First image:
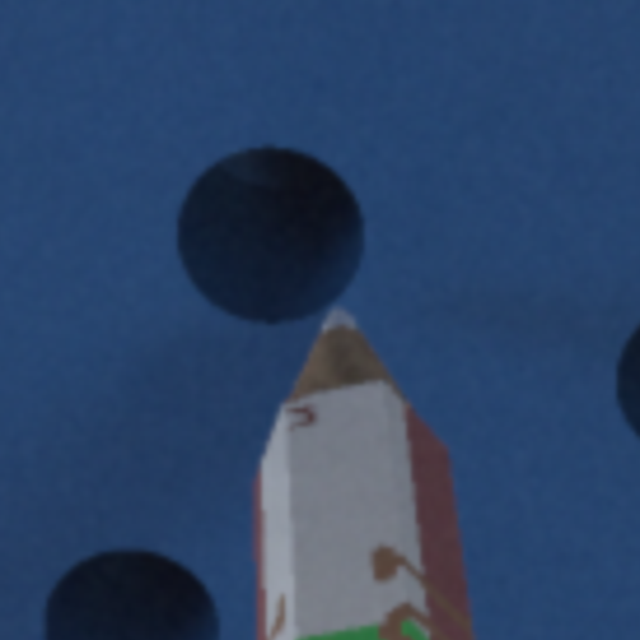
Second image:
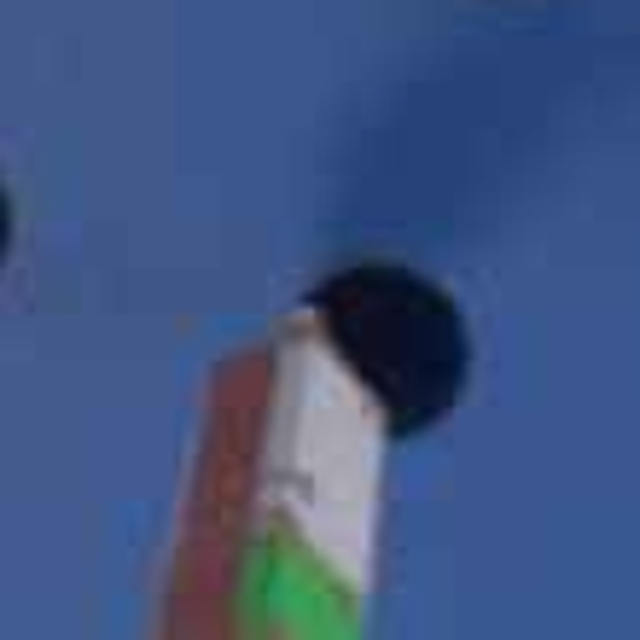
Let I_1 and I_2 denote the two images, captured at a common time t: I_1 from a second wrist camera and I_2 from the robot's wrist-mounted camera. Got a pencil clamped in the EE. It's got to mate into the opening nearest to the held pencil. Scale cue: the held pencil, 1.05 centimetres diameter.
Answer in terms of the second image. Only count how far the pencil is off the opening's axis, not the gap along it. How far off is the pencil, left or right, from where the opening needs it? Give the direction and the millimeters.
4.2 mm left
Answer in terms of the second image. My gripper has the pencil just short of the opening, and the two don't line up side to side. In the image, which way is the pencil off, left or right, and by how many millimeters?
Left, 4.2 mm
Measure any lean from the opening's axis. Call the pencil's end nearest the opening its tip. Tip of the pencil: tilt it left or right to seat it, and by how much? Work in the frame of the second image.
Left by 2°
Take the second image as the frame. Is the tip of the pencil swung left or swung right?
It's swung right.
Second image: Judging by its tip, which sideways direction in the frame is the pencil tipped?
Right
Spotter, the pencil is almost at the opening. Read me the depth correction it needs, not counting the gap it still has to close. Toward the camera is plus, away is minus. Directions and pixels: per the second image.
-3.2 mm
